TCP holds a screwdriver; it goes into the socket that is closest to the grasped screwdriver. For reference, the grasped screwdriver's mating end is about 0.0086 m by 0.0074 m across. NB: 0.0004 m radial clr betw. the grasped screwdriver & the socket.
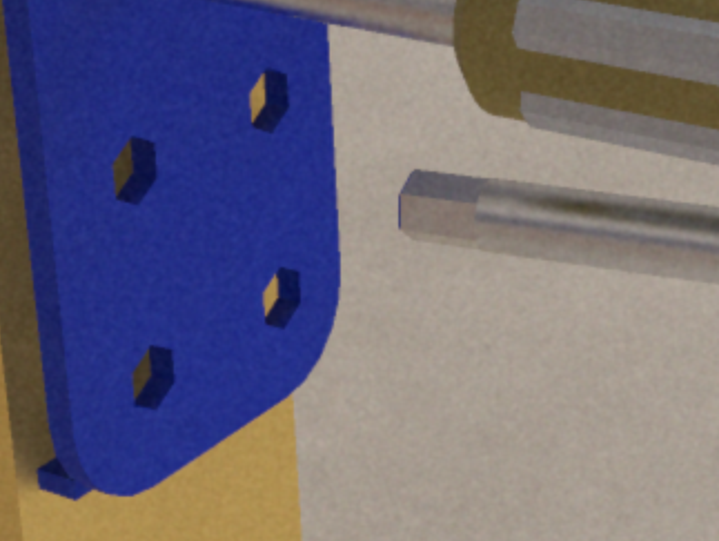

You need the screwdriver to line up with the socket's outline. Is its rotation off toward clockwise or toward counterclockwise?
It's off toward clockwise.

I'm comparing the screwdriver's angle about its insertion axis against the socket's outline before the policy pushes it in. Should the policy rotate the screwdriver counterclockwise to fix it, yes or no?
Yes.

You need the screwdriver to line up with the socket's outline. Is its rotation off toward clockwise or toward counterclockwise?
It's off toward clockwise.

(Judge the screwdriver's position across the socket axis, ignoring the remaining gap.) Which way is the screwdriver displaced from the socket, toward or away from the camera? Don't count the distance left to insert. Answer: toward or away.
toward

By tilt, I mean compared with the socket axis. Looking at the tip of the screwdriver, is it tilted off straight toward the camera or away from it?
Toward

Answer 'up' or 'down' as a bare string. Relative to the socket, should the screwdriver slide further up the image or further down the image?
down

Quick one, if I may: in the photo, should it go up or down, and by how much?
Down, 3.5 mm

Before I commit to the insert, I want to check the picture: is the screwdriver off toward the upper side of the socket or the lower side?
It's off toward the upper side in the picture.

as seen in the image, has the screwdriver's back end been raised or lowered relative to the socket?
it's been raised.

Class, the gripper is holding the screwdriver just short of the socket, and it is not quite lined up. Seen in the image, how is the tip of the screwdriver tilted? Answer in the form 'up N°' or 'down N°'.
down 5°
